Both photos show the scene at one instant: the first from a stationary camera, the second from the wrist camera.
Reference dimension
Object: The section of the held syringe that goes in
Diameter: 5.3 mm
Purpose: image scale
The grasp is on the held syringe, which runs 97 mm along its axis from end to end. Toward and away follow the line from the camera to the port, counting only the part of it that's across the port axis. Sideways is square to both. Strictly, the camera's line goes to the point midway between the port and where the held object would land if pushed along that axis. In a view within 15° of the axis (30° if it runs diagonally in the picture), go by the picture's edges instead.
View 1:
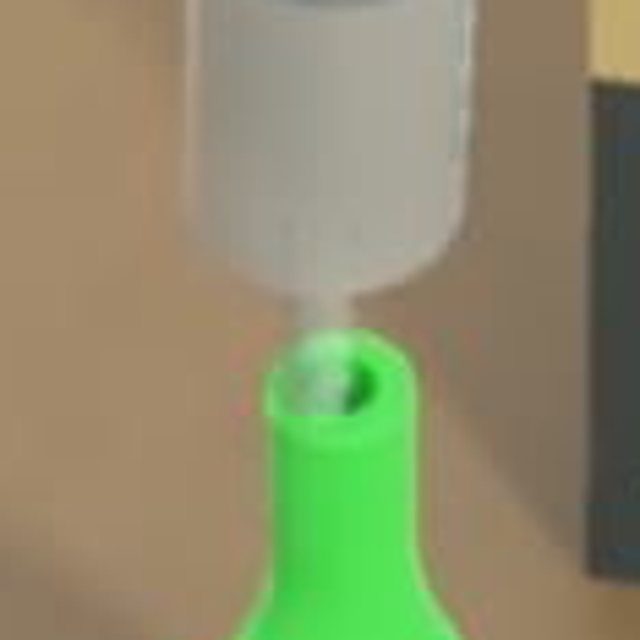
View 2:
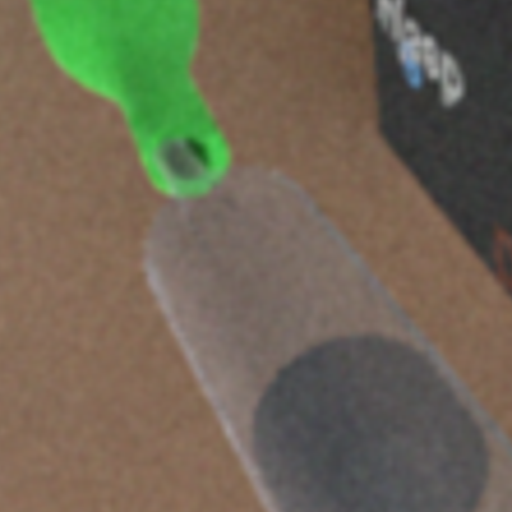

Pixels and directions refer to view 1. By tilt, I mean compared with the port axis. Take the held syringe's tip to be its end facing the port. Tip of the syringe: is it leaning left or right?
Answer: Left.
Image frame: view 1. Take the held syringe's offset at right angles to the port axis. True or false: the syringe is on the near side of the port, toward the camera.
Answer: True
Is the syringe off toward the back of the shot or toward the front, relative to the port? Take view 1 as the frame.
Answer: Toward the front
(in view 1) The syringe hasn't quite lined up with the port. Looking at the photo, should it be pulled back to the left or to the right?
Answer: It should be pulled back to the right.
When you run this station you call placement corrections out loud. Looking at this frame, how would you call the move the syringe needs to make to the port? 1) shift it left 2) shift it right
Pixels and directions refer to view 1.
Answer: 2
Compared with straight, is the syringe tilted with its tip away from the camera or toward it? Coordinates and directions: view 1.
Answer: It's tilted with its tip toward the camera.
